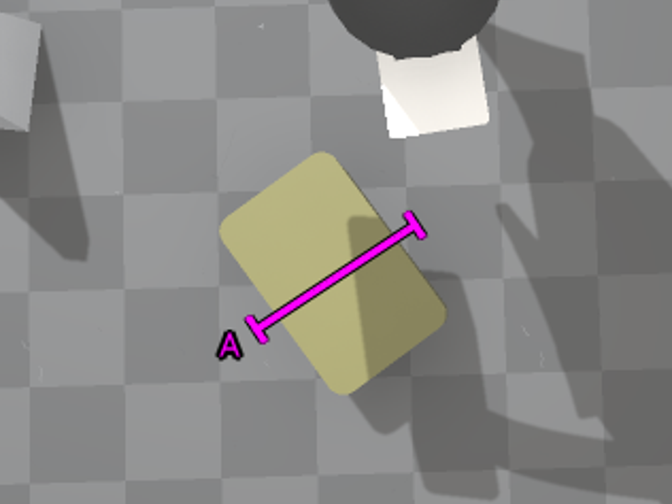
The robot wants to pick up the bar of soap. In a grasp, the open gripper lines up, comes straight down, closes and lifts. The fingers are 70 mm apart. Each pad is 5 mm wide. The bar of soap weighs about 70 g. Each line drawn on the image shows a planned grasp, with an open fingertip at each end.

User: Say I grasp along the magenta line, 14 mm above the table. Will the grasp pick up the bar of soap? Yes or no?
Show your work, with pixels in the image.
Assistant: Open fingertips: (256, 329) and (415, 225)
Way in: clear.
The fingers overlap it by 9 mm from their tips.
Width at the pads: 49 mm
Once gripped, the pads press on it head-on.
Weight: about 70 g
Center of mass: (338, 273), 2 mm horizontally from the middle of where it's gripped
The pads can hold that.
Answer: Yes
